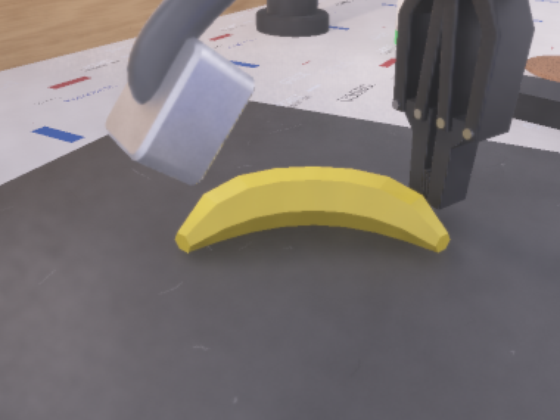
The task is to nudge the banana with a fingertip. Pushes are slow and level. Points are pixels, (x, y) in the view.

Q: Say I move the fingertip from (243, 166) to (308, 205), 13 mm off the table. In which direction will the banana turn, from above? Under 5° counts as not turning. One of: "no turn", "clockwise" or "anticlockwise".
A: anticlockwise
